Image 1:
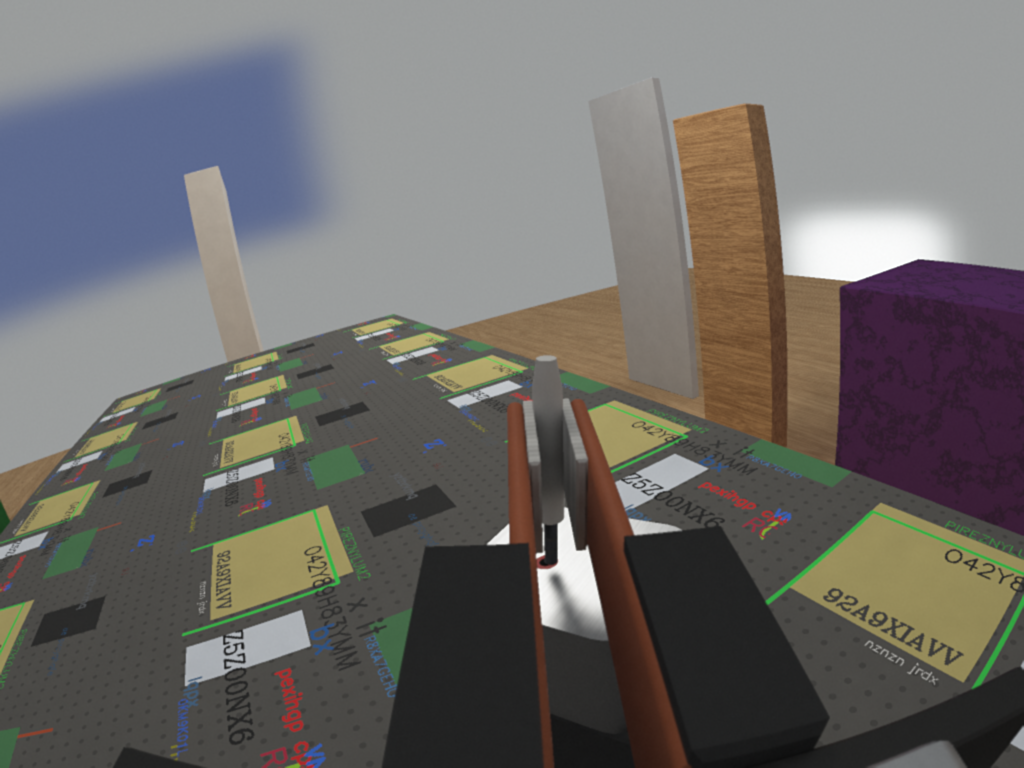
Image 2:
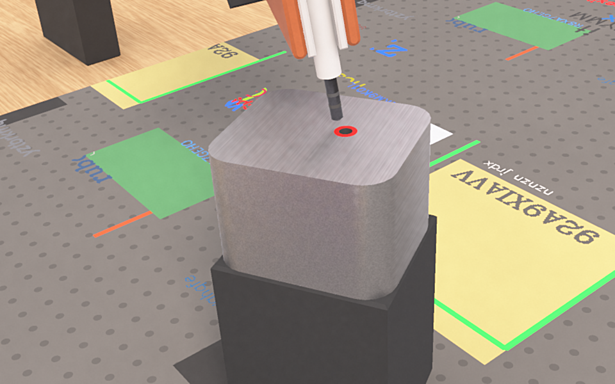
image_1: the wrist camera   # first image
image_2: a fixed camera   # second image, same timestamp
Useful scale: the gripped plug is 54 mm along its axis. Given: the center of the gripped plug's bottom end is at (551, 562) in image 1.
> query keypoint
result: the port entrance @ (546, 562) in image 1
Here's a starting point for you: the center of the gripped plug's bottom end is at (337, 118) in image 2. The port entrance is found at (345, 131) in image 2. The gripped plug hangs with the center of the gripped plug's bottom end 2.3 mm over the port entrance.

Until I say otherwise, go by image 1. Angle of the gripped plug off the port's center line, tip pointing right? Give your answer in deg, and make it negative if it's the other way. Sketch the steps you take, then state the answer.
Tip at (551, 562)
50 mm back along its center line: (546, 376)
If it were straight, that would be at (518, 378)
The difference has a component of 27.7 px right
At about 4.6 px/mm, that's 27.7 / 4.6 = 6.0 mm
Its tail end leans asin(6.0 / 50) = 7° that way, so its tip points left
Answer: -7
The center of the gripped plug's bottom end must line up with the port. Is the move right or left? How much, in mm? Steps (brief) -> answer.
Tip at (551, 562), port at (546, 562)
Gap along the axis ≈ 2.3 mm
Pushed straight in, it lands at (552, 569)
Its miss has a component of 4.9 px right
Scale that way ≈ 3.84 px/mm
Offset = 4.9 / 3.84 = 1.3 mm
Answer: 1.3 mm left
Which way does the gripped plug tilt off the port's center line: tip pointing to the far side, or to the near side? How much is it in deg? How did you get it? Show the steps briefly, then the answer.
Tip at (551, 562)
50 mm back along its center line: (546, 376)
If it were straight, that would be at (518, 378)
The difference has a component of 1.4 px to the near side
At about 1.39 px/mm, that's 1.4 / 1.39 = 1.0 mm
Its tail end leans asin(1.0 / 50) = 1° that way, so its tip points to the far side
Answer: 1° to the far side
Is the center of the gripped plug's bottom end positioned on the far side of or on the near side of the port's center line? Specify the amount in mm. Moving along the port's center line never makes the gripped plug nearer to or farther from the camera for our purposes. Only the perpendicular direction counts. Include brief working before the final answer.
Image 1: tip at (551, 562), port at (546, 562)
Image 2: tip at (337, 118), port at (345, 131)
Let g be the gap along the axis, d the offset away from image 1's camera, and s the offset to the right in image 1
s ≈ 1.3 mm
In image 1 it looks -0.3 mm out along the axis: 0.8 g + 0.6 d = -0.3
In image 2 it looks 3.6 mm out along the axis: 0.88 g - 0.46 d - 0.12 s = 3.6
Solving: g = 2.4 mm, d = -3.6 mm
Answer: 3.6 mm to the near side
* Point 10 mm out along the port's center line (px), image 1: (540, 531)
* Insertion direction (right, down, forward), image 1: [0.17, 0.93, 0.31]
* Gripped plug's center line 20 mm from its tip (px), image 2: (325, 53)
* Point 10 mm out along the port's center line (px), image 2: (344, 98)
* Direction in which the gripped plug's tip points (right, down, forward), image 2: [0.18, 0.83, 0.53]
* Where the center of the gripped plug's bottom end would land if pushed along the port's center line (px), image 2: (337, 126)
